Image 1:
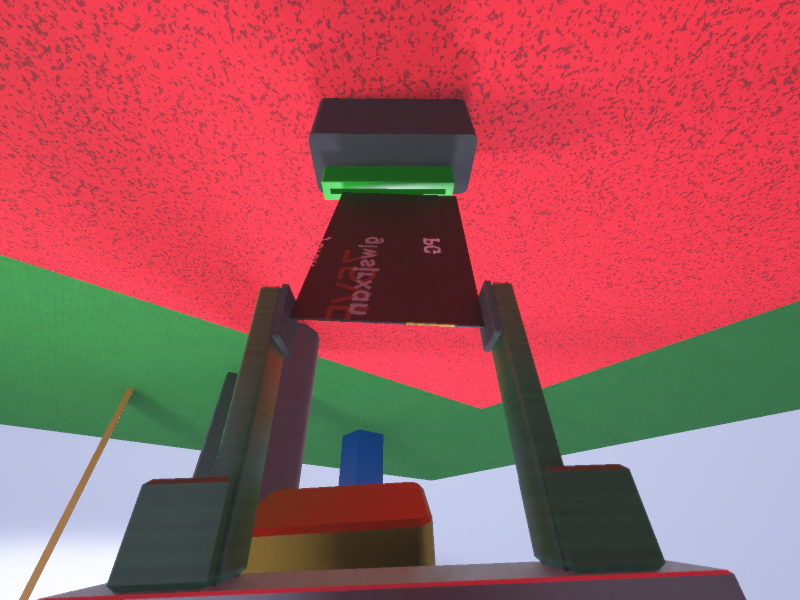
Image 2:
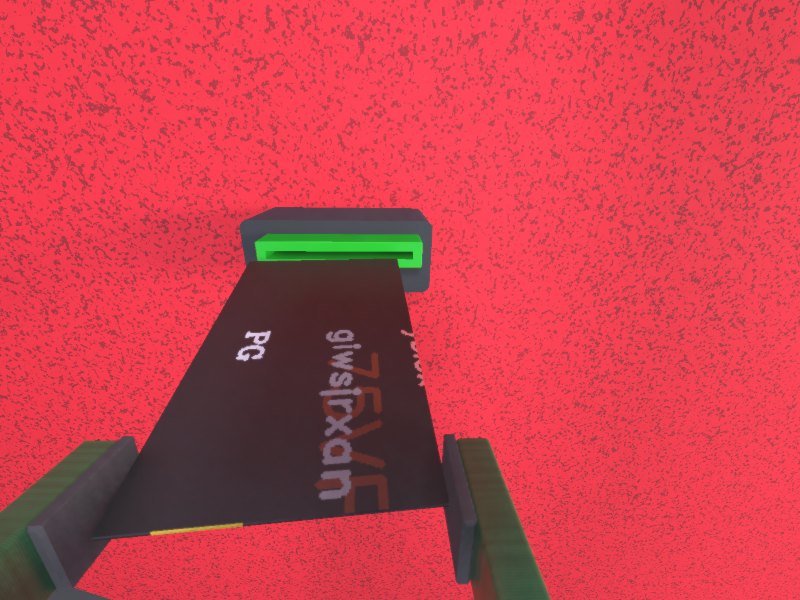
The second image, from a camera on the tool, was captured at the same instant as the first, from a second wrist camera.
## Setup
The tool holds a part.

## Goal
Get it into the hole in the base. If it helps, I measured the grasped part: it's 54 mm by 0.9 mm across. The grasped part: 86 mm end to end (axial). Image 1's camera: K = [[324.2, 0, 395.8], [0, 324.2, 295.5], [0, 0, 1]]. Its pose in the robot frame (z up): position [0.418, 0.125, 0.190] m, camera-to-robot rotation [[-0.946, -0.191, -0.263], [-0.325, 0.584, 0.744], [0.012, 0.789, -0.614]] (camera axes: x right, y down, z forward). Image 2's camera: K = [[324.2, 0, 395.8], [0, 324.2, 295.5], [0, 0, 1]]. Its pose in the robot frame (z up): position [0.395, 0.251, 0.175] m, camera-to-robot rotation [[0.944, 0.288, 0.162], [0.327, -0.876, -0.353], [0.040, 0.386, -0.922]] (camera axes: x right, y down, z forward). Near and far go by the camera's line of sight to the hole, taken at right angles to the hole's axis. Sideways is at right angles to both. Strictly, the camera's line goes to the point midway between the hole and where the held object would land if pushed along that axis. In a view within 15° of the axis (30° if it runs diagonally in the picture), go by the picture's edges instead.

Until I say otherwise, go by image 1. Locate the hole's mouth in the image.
(388,191)
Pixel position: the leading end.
(399,194)
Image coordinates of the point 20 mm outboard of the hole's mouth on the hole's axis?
(388,217)
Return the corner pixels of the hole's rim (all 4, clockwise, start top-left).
(329,188), (446,188), (445,194), (330,194)
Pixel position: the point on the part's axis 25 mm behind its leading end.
(396,219)
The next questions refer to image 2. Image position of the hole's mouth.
(340,255)
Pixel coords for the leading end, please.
(325,260)
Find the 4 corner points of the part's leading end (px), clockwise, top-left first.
(253,260), (393,258), (393,260), (254,263)
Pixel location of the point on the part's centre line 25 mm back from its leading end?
(318,298)
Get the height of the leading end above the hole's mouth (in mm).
3.9
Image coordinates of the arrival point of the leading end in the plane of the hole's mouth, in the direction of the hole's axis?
(326,257)
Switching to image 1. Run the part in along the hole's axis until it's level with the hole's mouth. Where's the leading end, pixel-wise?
(398,189)
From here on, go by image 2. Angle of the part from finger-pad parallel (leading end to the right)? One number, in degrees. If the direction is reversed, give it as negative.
-4.6
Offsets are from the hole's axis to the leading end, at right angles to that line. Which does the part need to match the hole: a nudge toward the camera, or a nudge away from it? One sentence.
It needs a nudge toward the camera.
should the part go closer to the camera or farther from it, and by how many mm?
closer to the camera, 3.3 mm
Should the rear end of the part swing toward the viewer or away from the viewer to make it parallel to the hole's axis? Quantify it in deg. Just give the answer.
8.5° toward
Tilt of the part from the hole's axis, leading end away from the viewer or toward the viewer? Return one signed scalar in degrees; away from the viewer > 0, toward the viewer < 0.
-8.5
